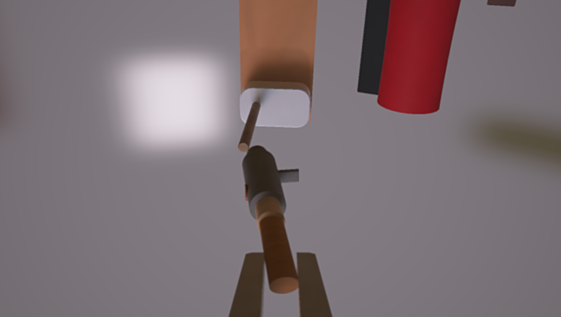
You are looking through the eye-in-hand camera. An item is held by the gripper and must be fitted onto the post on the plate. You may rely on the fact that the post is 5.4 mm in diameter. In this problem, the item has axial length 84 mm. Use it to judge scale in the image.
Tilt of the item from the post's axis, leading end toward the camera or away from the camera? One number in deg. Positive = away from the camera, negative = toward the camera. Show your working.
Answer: Leading end at [256, 154]
50 mm back along its center line: [269, 215]
If it were straight, that would be at [242, 217]
The difference has a component of 6.8 px toward the camera
At about 2.42 px/mm, that's 6.8 / 2.42 = 2.8 mm
Its tail end leans asin(2.8 / 50) = 3° that way, so its leading end points away from the camera
=> 3
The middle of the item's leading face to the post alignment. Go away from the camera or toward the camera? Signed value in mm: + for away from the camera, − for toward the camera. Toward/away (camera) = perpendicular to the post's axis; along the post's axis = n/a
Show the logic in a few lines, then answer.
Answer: Leading end at [256, 154], post at [243, 147]
Gap along the axis ≈ 11.9 mm
Pushed straight on, it lands at [259, 144]
Its miss has a component of 7.4 px toward the camera
Scale that way ≈ 1.88 px/mm
Offset = 7.4 / 1.88 = 3.9 mm
=> 3.9
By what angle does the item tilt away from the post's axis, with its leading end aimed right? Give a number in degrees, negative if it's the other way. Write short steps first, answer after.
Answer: Leading end at [256, 154]
50 mm back along its center line: [269, 215]
If it were straight, that would be at [242, 217]
The difference has a component of 25.8 px right
At about 2.91 px/mm, that's 25.8 / 2.91 = 8.9 mm
Its tail end leans asin(8.9 / 50) = 10° that way, so its leading end points left
=> -10
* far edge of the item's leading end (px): [254, 164]
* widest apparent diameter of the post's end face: 11 px
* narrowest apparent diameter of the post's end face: 10 px
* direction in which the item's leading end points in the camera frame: [-0.14, -0.43, 0.89]
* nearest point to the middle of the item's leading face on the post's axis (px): [240, 158]
